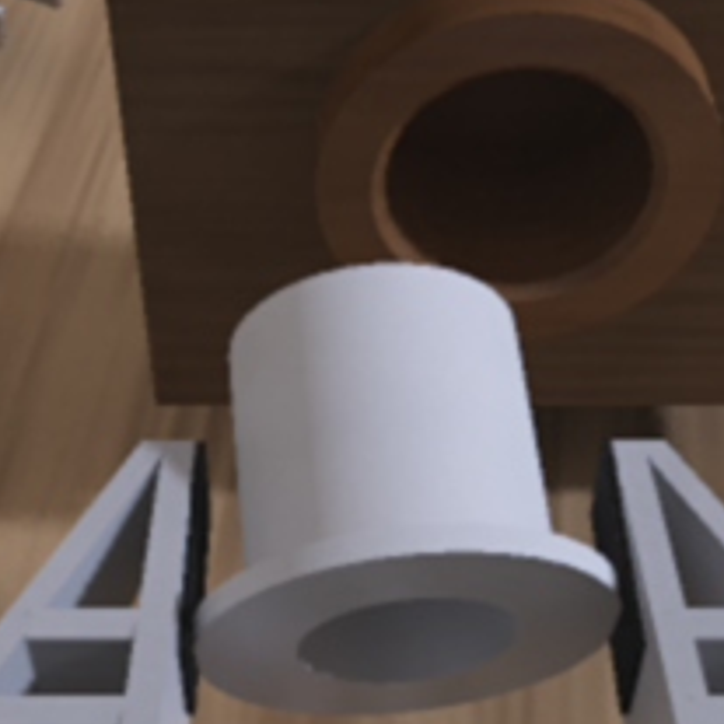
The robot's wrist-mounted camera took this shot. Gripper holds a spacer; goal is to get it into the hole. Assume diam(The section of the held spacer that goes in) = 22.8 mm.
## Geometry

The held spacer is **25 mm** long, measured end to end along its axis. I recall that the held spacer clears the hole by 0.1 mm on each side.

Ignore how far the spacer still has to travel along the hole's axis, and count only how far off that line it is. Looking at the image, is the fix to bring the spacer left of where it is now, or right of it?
The fix is to bring it right.
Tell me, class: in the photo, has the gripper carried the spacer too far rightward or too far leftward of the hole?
It has carried it too far leftward.
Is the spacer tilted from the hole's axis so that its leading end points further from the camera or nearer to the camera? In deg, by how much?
nearer, 15°
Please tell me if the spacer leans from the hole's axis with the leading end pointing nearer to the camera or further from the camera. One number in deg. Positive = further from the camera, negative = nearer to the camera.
-15
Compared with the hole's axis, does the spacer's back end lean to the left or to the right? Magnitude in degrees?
right, 4°
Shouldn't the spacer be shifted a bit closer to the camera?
Yes
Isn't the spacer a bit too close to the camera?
No
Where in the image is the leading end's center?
(372, 347)
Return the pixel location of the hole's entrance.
(518, 191)
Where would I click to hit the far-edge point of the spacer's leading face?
(381, 416)
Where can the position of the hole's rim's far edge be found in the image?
(522, 292)
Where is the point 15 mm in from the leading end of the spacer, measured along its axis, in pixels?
(392, 515)
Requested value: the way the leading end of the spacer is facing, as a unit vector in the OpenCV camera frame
[-0.09, -0.86, 0.50]
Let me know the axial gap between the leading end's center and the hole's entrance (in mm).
15.5 mm
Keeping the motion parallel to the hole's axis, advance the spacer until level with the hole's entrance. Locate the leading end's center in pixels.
(369, 225)
